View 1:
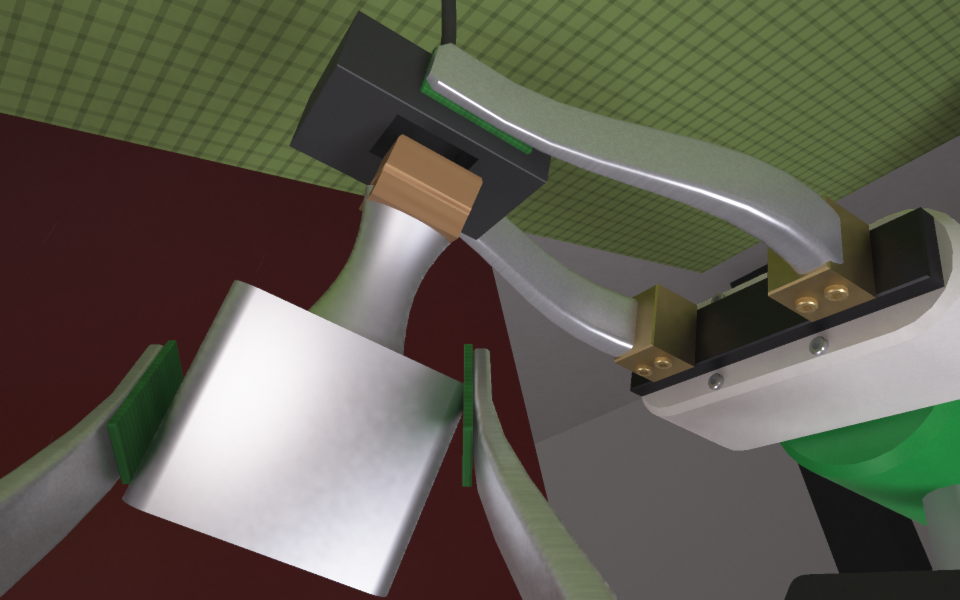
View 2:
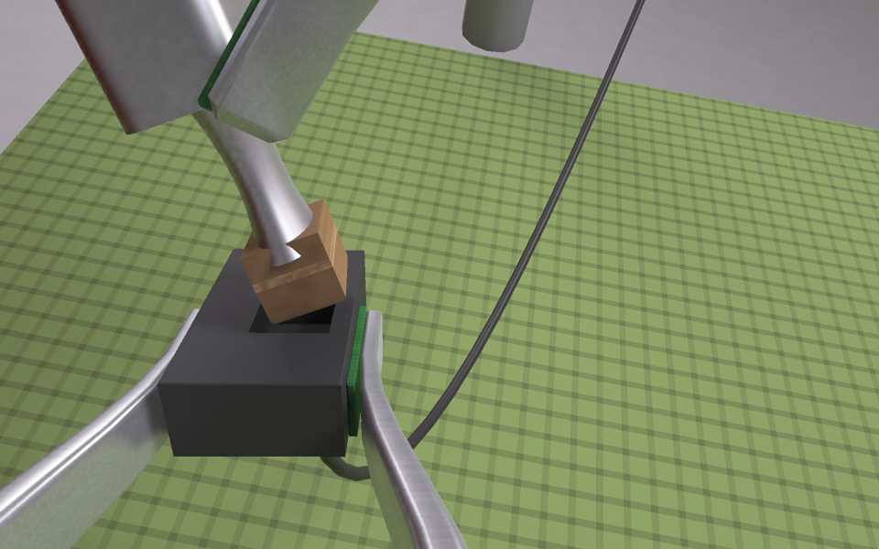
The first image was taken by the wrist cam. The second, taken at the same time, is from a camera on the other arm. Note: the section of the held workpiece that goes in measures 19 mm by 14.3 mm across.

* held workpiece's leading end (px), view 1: (433, 165)
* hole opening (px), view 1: (423, 155)
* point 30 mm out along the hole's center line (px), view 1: (389, 270)
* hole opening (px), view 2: (297, 305)
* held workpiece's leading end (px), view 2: (313, 290)
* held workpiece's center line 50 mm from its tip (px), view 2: (193, 27)
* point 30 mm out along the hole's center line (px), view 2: (283, 159)
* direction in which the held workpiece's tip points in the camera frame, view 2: [0.31, 0.86, 0.42]
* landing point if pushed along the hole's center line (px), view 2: (315, 310)
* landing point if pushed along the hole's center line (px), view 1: (437, 150)

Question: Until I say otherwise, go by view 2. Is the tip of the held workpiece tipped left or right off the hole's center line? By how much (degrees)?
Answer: right, 18°

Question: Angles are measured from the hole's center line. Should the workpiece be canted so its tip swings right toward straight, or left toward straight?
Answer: Left

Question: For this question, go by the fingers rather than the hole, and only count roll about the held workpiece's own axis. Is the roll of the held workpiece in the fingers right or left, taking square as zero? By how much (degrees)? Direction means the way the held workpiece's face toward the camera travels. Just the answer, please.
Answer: left, 20°

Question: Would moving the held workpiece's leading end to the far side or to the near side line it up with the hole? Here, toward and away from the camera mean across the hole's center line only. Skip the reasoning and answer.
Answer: far side

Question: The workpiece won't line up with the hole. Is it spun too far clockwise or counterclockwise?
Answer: It's spun 6° too far counterclockwise.

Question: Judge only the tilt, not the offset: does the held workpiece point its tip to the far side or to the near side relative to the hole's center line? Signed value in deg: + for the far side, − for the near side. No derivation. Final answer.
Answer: -7

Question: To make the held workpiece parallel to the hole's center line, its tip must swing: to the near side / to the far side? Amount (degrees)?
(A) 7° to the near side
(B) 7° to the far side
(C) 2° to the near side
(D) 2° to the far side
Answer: B

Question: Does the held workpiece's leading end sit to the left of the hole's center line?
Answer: no

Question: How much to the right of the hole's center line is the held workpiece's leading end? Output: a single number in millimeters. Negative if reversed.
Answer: 3.3

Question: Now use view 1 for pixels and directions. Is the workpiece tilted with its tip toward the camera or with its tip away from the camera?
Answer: It's tilted 17° with its tip toward the camera.

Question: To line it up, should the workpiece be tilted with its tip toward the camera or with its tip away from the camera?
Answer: Tilt it 17° with its tip away from the camera.

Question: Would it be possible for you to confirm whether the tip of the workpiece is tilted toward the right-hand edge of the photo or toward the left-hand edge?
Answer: It is tilted toward the right-hand edge.

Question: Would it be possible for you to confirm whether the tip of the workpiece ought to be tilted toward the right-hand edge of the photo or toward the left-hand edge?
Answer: It ought to be tilted toward the left-hand edge.
